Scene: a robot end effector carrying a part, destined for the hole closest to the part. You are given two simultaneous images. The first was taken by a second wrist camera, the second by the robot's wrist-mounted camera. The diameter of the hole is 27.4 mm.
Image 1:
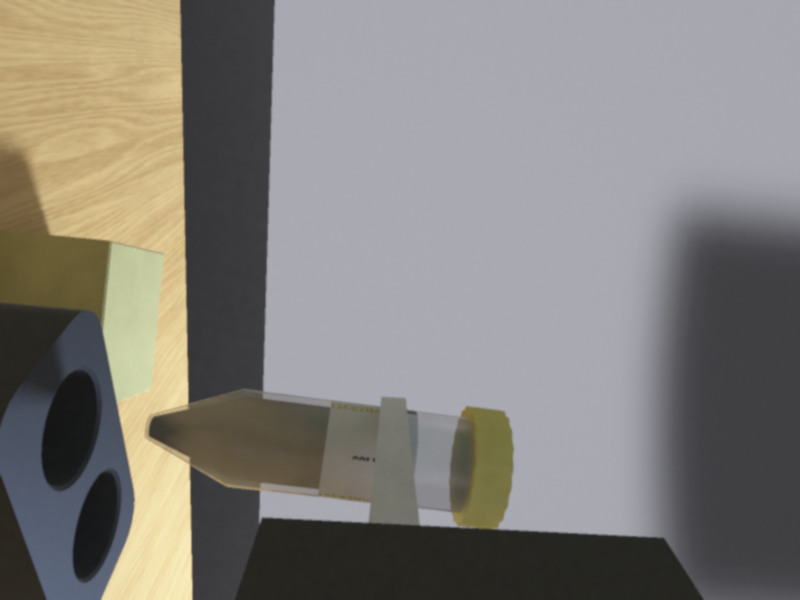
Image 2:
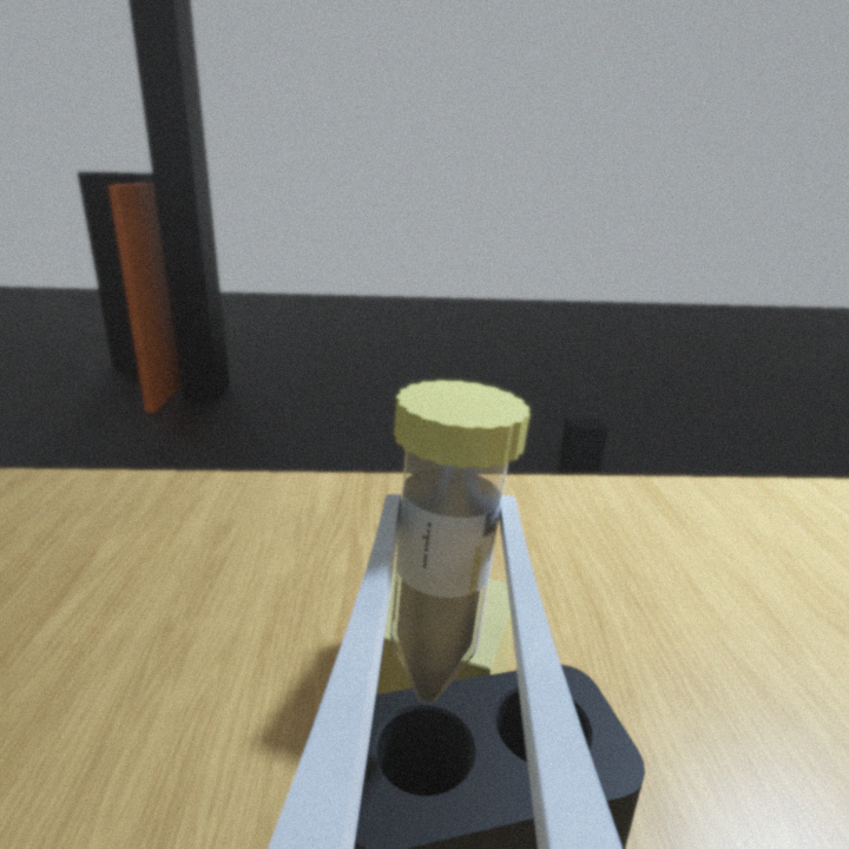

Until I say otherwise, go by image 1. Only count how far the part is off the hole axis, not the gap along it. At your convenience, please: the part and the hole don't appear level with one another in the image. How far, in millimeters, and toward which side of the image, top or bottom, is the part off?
Toward the top, 1.7 mm
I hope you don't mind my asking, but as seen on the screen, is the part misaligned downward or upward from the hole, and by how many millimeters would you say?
Upward, 1.7 mm
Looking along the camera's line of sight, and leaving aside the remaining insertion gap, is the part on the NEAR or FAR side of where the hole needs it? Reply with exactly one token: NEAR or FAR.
FAR
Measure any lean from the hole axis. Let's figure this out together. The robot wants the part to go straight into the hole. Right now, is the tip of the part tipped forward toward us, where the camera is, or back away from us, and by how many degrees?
Forward toward us, 3 degrees.
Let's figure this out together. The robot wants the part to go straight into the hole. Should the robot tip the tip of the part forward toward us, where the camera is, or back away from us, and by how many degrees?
Back away from us, 3 degrees.
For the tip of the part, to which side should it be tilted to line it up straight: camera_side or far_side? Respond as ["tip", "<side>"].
["tip", "far_side"]
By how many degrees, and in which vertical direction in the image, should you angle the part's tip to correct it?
2° down
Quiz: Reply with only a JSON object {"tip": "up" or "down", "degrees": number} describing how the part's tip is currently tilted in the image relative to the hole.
{"tip": "up", "degrees": 2}
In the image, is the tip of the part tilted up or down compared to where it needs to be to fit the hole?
up
